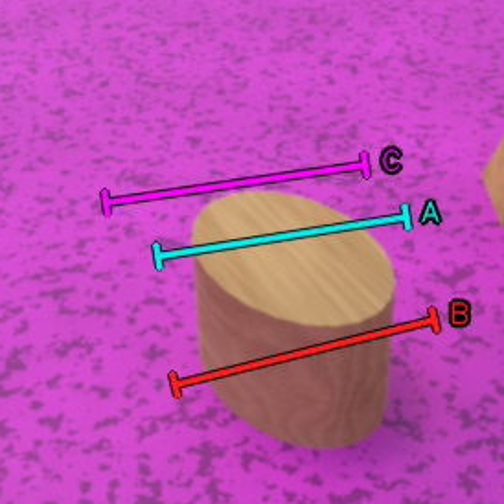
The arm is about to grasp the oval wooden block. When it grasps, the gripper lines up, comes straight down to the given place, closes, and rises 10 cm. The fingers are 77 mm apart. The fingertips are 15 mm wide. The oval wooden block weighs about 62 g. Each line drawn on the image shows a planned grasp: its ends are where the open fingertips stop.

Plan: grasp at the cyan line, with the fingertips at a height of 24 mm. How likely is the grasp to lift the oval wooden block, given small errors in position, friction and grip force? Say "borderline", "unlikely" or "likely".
unlikely
